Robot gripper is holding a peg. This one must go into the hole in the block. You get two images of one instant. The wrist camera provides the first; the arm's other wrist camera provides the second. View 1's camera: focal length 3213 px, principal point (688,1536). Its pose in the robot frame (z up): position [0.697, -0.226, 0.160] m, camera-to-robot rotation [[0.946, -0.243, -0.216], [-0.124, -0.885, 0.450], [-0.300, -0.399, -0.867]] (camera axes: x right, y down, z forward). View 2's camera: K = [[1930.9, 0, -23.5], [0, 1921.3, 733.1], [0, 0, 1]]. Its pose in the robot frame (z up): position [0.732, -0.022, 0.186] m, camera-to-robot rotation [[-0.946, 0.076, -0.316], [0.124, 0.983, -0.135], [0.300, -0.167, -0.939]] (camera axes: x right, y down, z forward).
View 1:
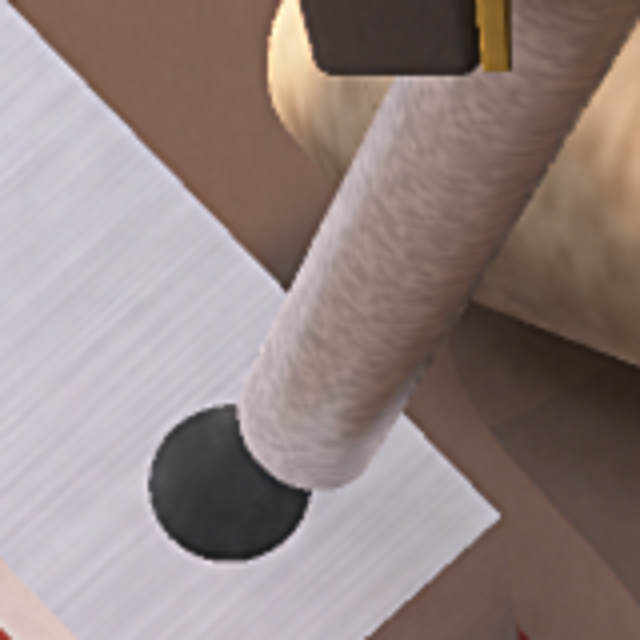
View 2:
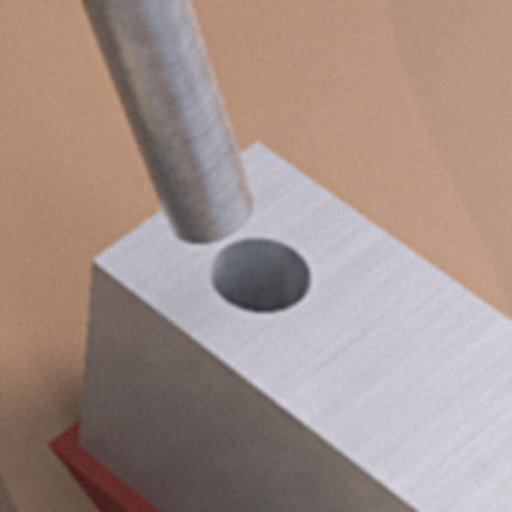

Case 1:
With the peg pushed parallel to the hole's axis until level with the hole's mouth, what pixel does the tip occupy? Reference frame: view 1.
(326,483)
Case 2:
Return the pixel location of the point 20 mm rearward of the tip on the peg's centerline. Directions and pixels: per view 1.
(402,250)
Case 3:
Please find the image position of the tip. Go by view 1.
(309,420)
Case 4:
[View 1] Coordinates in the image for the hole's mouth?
(230,483)
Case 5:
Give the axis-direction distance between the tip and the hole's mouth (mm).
8
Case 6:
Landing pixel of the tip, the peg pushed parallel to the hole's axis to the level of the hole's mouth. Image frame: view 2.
(200,275)
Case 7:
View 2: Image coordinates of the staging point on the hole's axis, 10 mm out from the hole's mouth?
(274,196)
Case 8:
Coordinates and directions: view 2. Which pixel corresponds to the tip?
(210,209)
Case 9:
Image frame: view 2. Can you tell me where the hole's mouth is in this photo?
(260,275)
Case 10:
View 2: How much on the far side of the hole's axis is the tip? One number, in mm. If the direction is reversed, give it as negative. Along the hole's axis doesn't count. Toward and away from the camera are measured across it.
-1
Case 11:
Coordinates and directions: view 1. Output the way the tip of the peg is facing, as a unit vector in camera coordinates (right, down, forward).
[-0.34, 0.10, 0.94]
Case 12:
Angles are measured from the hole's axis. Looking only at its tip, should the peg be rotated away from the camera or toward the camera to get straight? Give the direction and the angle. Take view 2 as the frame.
Toward the camera, 5°
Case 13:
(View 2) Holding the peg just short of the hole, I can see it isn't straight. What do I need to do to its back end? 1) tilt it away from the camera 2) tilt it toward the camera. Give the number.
1
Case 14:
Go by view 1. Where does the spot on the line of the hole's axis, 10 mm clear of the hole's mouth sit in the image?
(204,408)
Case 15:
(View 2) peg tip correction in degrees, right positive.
-19
